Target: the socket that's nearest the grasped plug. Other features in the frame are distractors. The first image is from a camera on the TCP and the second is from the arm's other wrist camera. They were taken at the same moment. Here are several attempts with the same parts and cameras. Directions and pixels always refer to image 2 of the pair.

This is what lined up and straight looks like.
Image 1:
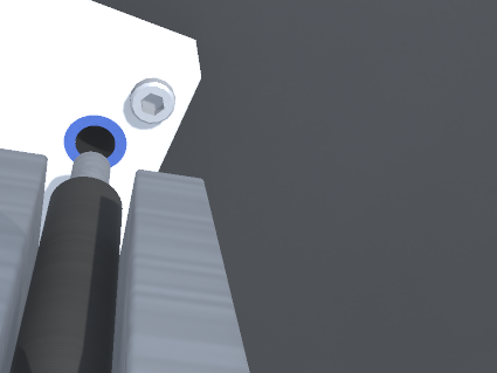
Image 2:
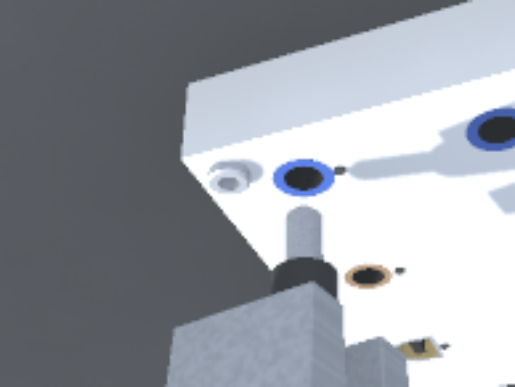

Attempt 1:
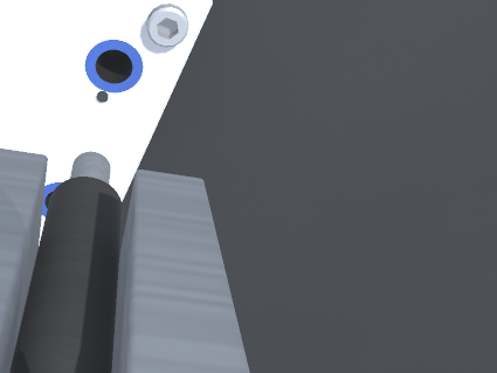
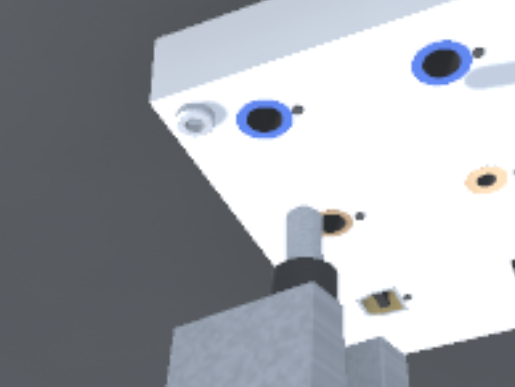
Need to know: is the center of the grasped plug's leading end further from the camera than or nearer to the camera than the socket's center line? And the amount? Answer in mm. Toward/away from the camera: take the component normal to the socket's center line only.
Nearer, 2 mm
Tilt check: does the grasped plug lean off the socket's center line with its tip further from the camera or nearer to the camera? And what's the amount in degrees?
Nearer, 2.7 degrees
